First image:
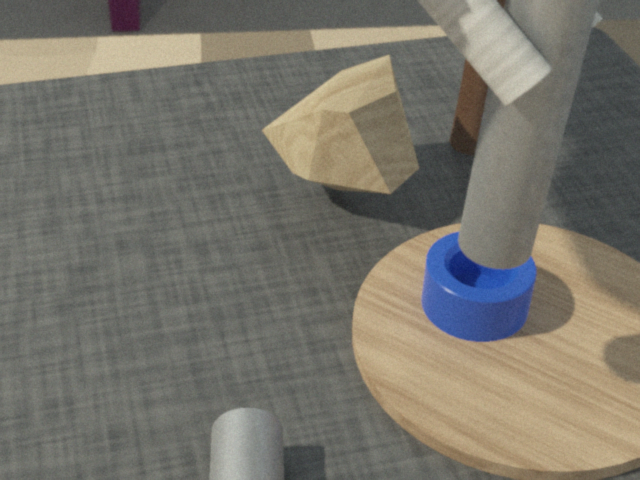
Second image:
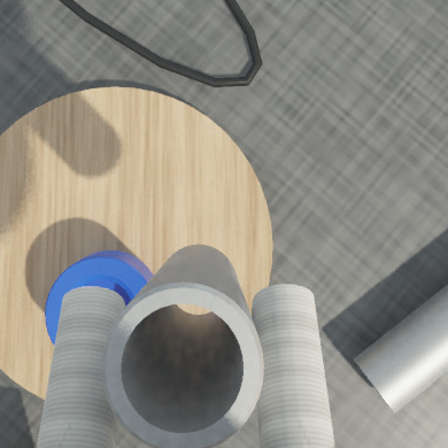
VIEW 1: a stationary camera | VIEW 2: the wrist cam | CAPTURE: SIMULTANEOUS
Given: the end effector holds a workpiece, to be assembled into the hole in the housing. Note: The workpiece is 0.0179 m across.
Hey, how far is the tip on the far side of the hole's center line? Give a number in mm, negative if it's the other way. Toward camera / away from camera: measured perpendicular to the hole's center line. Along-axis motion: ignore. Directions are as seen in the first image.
-32

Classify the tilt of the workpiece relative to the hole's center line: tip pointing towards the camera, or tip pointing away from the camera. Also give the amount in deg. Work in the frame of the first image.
away, 1°

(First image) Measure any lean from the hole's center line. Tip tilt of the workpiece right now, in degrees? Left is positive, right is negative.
+2°

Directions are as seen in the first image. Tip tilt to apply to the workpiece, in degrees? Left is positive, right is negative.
-2°
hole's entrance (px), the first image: (481, 263)
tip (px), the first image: (495, 244)
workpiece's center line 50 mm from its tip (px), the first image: (536, 65)
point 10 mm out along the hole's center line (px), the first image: (485, 237)
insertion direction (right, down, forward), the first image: [-0.03, 0.77, 0.63]
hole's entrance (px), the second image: (100, 313)
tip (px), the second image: (198, 284)
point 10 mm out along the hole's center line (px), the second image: (92, 321)
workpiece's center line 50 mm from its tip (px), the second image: (189, 328)
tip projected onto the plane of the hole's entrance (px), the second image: (201, 264)
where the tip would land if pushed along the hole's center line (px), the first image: (477, 342)
